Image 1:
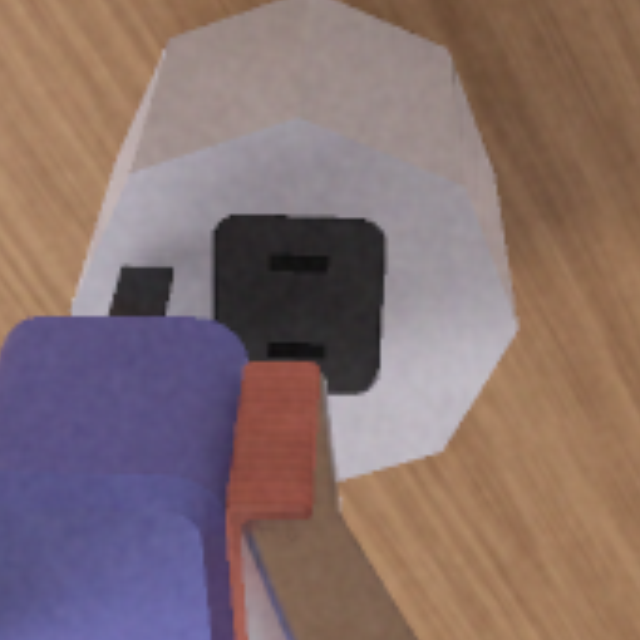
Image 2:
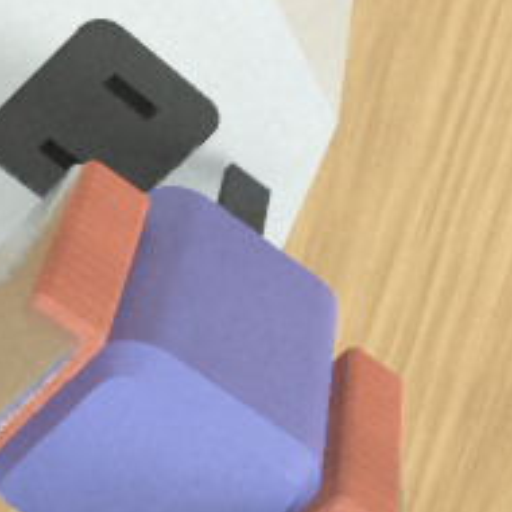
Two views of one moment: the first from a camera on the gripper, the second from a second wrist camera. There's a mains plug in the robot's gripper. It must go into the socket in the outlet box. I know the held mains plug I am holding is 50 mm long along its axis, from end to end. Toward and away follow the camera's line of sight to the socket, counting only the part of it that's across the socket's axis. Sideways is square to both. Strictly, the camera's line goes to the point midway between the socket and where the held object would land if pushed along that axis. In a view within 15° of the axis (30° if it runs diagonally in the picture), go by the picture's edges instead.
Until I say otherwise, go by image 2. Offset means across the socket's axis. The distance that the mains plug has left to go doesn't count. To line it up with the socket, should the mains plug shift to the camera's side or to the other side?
the camera's side
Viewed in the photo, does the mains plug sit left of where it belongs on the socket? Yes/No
No
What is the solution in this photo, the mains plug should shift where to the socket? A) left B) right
A
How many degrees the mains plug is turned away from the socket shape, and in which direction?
3° counterclockwise
